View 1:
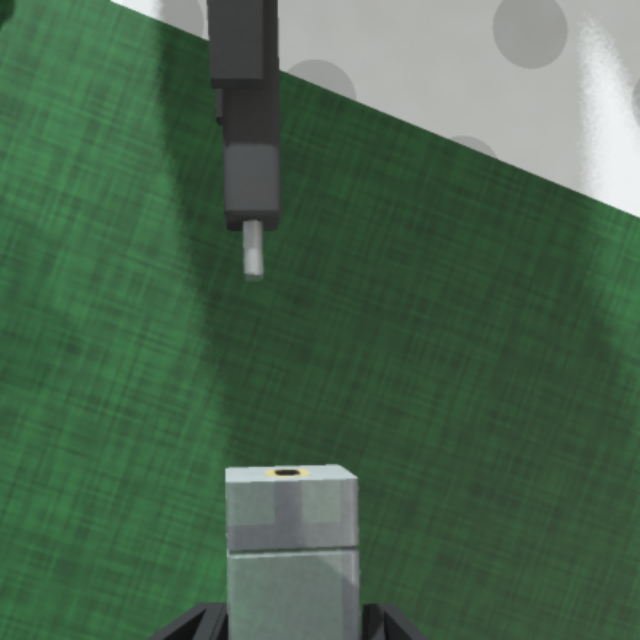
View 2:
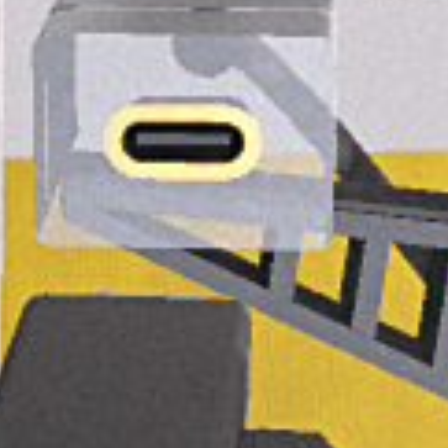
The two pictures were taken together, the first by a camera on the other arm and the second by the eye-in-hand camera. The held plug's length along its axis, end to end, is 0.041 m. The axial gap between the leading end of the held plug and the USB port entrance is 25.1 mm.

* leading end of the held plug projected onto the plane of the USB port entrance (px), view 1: [257, 473]
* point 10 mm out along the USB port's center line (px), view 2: [173, 181]
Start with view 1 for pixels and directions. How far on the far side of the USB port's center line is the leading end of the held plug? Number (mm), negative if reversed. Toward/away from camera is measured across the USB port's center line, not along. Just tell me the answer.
0.5
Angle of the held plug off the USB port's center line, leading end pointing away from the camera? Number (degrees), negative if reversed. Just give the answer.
0
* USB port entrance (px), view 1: [287, 472]
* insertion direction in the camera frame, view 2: [0.02, -0.17, 0.98]
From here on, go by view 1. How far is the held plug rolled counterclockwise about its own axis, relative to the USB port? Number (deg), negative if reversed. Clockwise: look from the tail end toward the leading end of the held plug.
-1
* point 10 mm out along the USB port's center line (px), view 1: [285, 395]
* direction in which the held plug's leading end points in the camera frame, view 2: [0.02, -0.17, 0.98]
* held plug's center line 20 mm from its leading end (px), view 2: [117, 431]
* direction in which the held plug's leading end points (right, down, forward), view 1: [0.02, 1.00, 0.01]
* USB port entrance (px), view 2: [183, 142]
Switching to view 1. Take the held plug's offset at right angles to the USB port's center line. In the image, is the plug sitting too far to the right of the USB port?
No
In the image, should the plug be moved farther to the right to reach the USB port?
Yes
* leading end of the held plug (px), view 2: [145, 310]
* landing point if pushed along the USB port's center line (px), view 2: [173, 193]
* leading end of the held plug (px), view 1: [253, 278]
